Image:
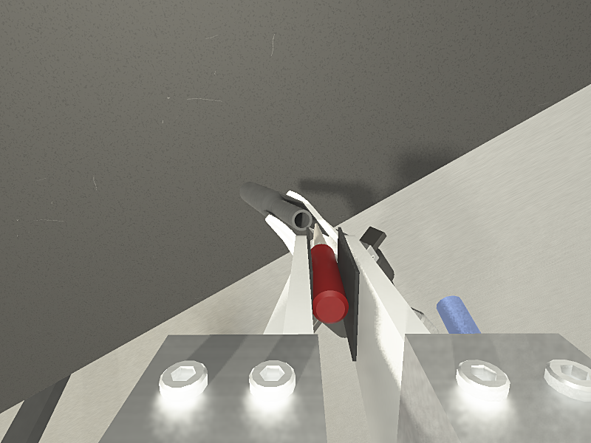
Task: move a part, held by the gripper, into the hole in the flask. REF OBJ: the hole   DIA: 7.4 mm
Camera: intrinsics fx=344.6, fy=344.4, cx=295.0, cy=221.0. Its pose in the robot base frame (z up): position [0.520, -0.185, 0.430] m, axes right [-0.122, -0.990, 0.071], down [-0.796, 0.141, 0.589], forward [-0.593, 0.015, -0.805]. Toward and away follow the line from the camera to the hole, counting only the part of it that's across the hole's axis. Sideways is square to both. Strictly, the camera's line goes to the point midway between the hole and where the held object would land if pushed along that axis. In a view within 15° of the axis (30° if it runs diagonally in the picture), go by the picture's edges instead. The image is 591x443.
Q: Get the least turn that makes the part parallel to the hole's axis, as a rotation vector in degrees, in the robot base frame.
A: [17, 2, -7]

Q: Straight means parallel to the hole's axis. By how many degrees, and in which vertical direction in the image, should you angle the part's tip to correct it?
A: 13° down

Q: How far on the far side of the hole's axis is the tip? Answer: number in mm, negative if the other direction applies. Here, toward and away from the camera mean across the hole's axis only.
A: +4.3

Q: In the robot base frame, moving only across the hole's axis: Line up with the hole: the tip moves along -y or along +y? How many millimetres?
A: +y, 4.0 mm

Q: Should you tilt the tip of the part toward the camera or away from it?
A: toward

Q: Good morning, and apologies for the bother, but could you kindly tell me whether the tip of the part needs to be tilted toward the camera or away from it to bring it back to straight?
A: Toward

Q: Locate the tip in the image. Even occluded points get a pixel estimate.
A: (316, 224)

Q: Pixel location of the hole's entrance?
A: (302, 220)

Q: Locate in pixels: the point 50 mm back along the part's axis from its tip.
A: (323, 267)

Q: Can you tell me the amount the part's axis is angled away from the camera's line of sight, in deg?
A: 16°

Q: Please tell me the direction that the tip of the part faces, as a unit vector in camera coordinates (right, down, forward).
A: [0.01, -0.26, 0.97]

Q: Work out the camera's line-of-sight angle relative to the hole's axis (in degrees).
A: 21°

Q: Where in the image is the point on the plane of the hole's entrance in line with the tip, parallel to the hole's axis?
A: (311, 222)

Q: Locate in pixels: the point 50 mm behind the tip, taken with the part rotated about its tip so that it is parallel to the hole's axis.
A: (372, 253)

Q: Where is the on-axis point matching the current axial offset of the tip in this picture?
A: (307, 222)
